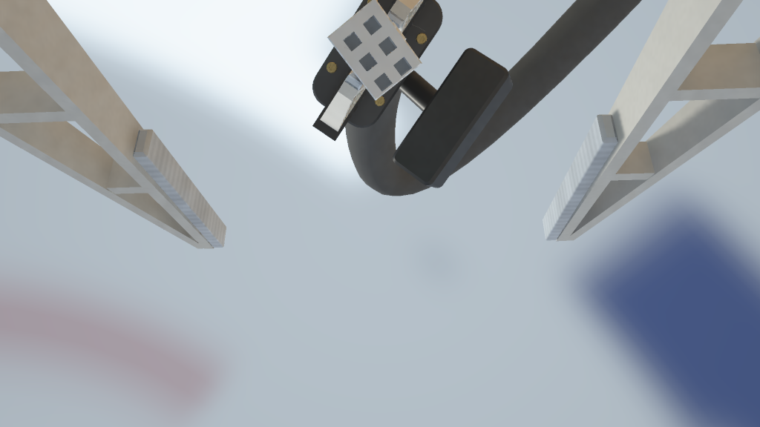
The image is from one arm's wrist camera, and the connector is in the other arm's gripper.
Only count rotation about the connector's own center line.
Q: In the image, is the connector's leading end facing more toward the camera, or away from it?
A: Toward
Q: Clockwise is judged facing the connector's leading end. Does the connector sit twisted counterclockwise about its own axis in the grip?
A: No
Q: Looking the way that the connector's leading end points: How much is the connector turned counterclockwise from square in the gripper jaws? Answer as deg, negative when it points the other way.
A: 17.9
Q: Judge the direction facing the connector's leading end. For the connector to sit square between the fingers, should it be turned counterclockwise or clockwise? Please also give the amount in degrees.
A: Counterclockwise, 17.9 degrees
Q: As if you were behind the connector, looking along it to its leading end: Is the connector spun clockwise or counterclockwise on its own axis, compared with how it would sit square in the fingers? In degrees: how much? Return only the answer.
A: Counterclockwise, 17.9 degrees
